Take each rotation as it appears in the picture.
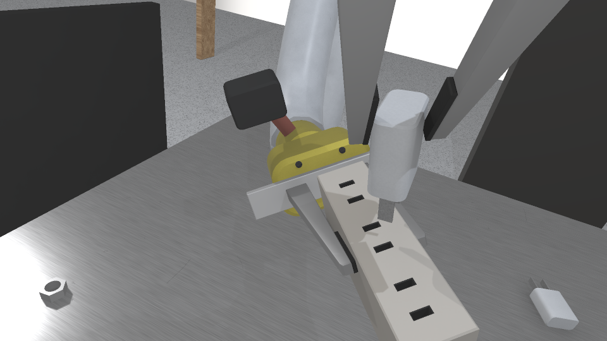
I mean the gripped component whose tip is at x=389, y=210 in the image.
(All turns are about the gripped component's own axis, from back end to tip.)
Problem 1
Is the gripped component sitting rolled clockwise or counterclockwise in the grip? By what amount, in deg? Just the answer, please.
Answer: 27° clockwise
